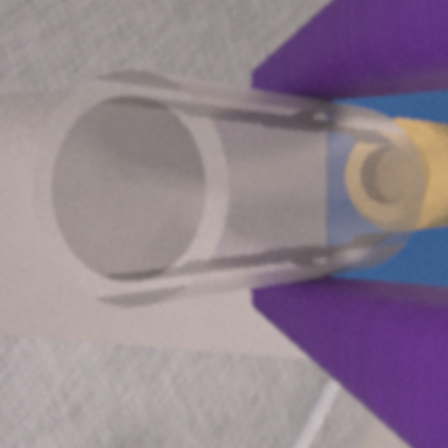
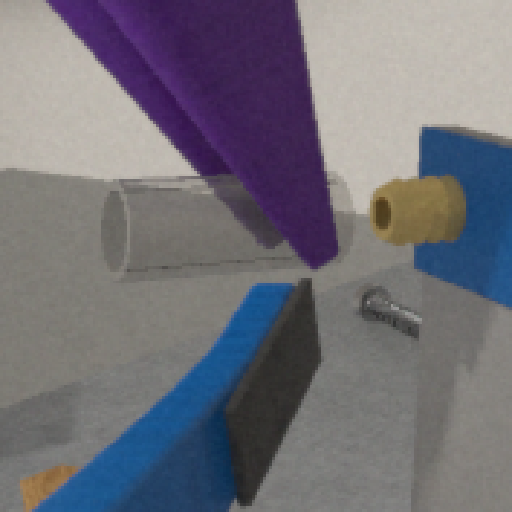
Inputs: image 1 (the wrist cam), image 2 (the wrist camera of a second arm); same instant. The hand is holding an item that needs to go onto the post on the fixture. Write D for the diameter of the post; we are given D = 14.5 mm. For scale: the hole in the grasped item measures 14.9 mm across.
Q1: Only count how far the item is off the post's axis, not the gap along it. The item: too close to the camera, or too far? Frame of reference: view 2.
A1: Too close

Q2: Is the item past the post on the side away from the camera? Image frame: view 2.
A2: No
